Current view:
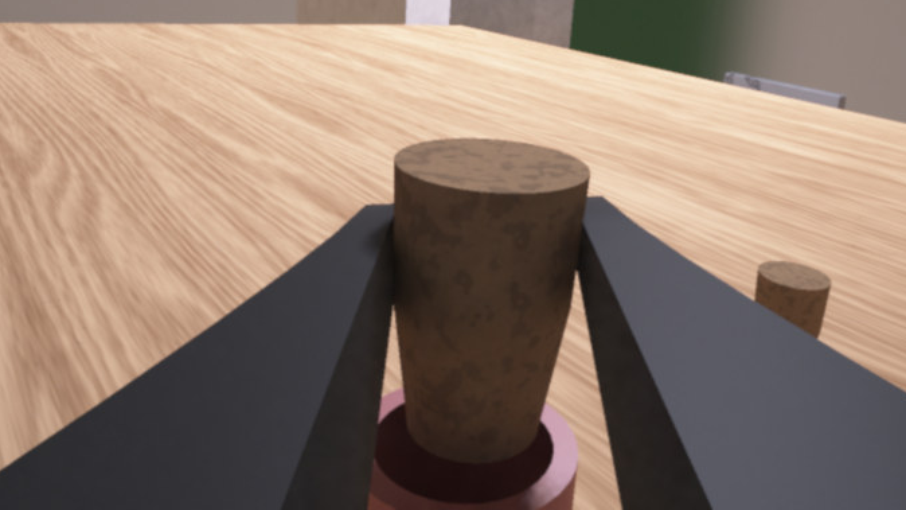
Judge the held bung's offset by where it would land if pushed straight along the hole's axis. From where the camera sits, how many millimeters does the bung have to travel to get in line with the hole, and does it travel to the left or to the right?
1 mm, to the left

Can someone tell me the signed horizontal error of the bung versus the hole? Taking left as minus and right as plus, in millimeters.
+1 mm

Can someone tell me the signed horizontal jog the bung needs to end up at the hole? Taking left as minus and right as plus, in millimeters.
-1 mm

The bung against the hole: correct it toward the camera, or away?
toward the camera
